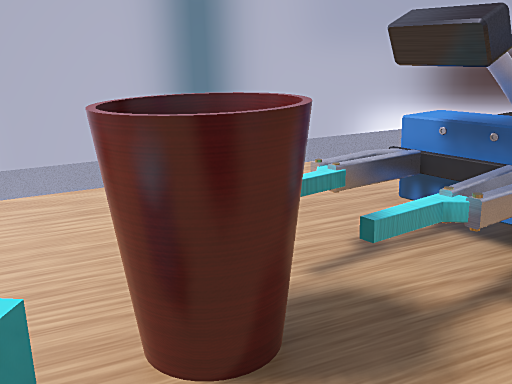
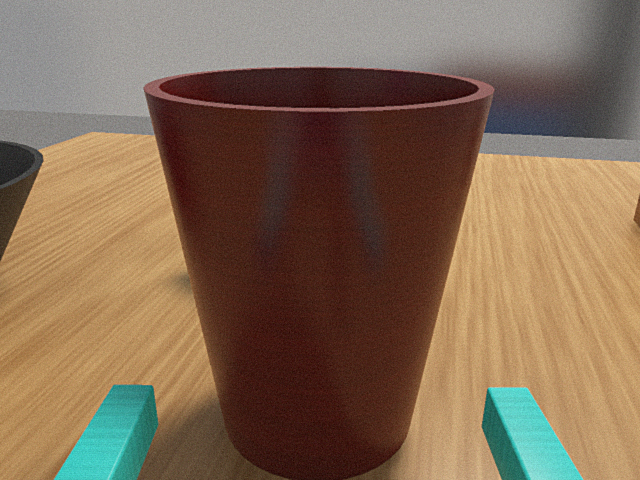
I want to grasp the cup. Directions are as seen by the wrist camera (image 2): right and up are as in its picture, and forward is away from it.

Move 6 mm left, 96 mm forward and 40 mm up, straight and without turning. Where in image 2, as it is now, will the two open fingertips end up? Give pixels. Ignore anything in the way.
(217, 220) and (392, 222)

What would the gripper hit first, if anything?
The cup
